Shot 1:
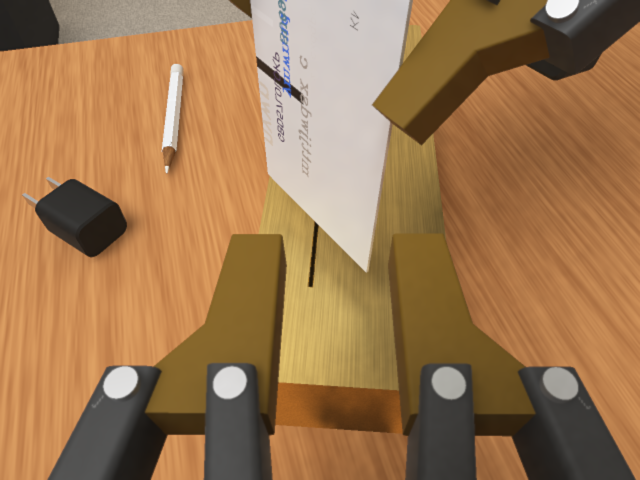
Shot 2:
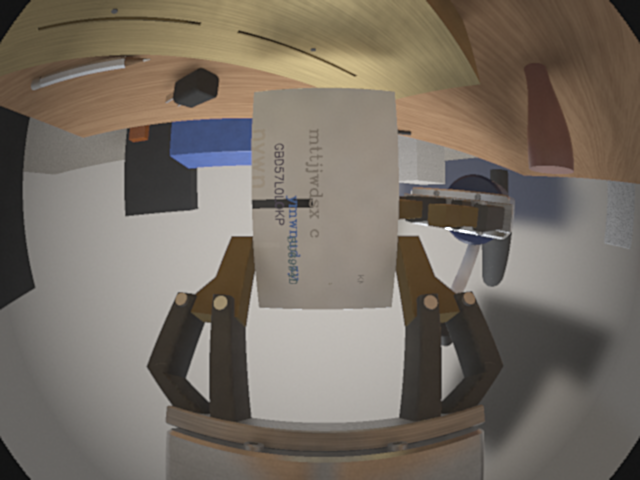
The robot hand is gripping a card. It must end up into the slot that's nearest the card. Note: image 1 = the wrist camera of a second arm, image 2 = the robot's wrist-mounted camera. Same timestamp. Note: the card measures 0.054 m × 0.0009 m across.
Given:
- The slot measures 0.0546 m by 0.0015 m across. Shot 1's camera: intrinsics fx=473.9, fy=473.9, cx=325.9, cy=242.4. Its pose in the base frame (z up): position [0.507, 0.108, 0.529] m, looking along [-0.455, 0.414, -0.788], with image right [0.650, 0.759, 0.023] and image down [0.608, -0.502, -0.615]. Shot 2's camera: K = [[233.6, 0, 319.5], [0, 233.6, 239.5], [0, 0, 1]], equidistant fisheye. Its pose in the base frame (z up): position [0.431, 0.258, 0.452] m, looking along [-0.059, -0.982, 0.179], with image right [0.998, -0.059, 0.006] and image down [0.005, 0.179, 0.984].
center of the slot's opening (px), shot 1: (316, 223)
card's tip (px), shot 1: (314, 219)
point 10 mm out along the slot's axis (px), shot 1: (316, 205)
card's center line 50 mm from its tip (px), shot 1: (314, 88)
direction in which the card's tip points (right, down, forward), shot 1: [-0.02, 0.61, 0.79]
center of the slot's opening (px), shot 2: (306, 53)
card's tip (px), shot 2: (324, 87)
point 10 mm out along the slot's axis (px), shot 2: (306, 74)
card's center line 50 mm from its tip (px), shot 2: (325, 218)
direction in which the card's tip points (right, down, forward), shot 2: [-0.01, -0.98, -0.18]
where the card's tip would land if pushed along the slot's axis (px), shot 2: (324, 61)
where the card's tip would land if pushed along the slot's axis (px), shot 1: (314, 242)

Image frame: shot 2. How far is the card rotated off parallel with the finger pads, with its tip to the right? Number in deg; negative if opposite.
0

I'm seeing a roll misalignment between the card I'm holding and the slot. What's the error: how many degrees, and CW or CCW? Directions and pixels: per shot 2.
42° CCW

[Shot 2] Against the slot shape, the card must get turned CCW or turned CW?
CW

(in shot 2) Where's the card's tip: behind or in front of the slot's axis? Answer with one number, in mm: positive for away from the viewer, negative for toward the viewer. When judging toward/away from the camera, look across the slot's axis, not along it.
6

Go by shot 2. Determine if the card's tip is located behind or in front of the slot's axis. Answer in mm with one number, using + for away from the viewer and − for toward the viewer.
6

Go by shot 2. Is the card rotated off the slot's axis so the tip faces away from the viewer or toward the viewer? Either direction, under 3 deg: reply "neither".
neither

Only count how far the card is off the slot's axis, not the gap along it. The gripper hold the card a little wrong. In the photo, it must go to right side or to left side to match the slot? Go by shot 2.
Left side

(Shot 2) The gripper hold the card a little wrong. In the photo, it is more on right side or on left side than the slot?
Right side
